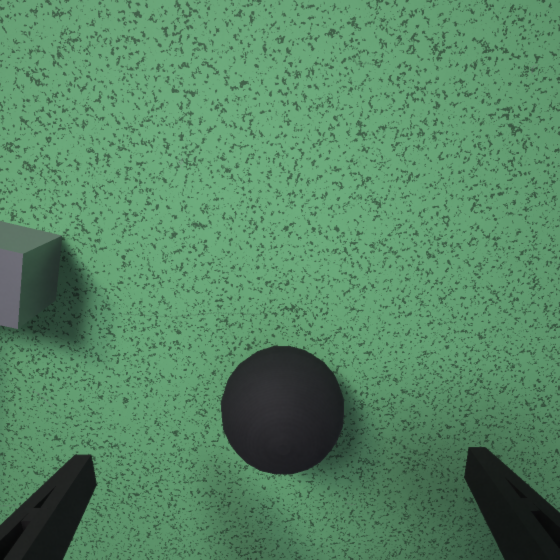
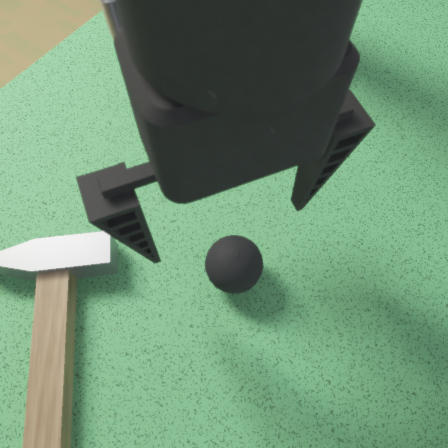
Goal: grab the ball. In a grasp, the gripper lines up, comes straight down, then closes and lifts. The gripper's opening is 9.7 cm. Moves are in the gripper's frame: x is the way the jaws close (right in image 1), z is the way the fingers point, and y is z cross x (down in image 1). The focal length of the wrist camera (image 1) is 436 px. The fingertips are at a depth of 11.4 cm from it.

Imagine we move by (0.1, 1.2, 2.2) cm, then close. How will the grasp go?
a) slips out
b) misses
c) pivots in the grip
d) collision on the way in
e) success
a

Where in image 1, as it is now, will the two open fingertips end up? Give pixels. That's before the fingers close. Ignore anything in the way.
(131, 449) and (436, 443)

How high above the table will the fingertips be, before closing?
4.0 cm

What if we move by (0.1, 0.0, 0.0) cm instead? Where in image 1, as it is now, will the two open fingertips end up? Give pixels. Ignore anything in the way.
(96, 469) and (468, 462)

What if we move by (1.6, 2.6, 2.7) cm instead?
(185, 473) and (471, 468)

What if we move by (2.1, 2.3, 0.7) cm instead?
(186, 517) and (517, 510)
